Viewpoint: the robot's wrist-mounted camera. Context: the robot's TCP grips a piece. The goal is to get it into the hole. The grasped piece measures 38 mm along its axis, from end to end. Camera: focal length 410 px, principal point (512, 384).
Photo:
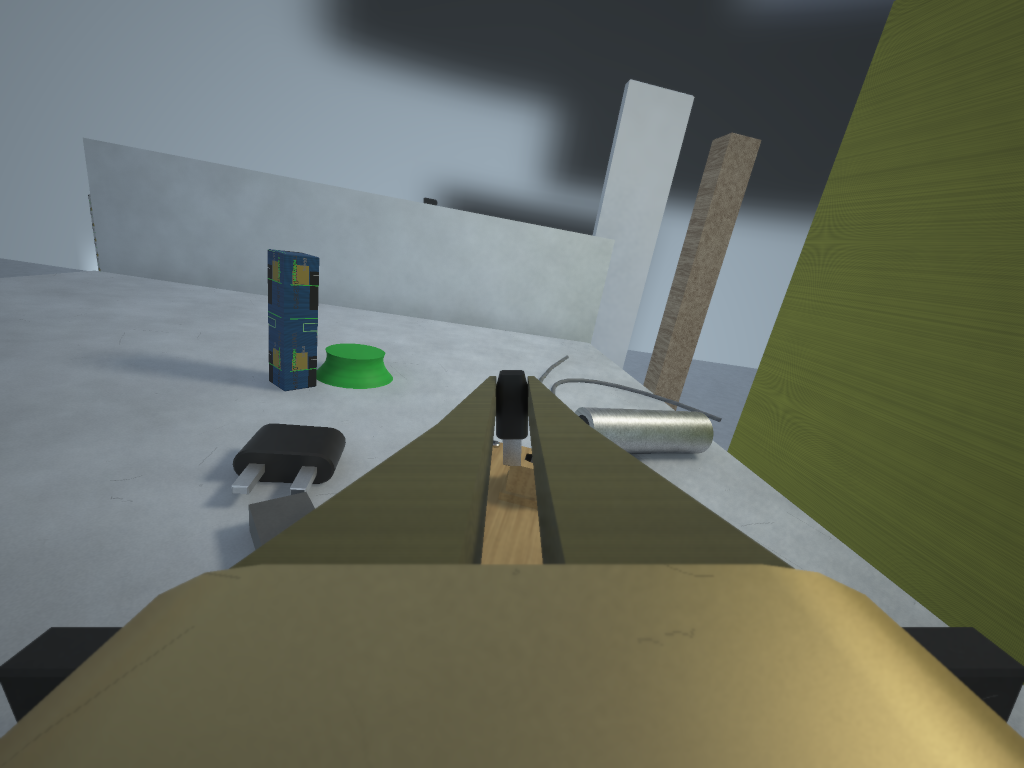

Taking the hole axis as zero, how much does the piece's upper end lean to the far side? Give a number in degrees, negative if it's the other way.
+2

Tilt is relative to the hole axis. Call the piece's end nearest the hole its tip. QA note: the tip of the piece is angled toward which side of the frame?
Right

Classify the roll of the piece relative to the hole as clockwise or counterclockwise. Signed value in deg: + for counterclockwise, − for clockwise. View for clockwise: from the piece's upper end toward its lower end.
+11

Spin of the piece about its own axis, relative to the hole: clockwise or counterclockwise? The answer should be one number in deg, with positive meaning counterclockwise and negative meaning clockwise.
+11

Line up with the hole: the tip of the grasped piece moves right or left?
Right

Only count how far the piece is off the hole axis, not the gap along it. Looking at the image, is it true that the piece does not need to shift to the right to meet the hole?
No

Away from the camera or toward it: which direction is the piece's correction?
Away from the camera.

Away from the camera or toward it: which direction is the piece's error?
Toward the camera.

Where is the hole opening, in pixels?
(534, 458)

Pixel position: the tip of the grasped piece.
(511, 461)

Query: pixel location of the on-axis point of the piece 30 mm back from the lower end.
(511, 391)

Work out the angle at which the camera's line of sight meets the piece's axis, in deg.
64°

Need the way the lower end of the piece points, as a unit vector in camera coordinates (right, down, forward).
[0.00, 0.97, 0.26]

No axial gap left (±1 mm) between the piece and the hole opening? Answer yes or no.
Yes

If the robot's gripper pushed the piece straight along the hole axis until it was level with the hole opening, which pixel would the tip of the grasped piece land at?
(511, 463)

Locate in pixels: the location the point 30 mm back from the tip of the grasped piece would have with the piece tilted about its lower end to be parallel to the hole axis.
(525, 393)
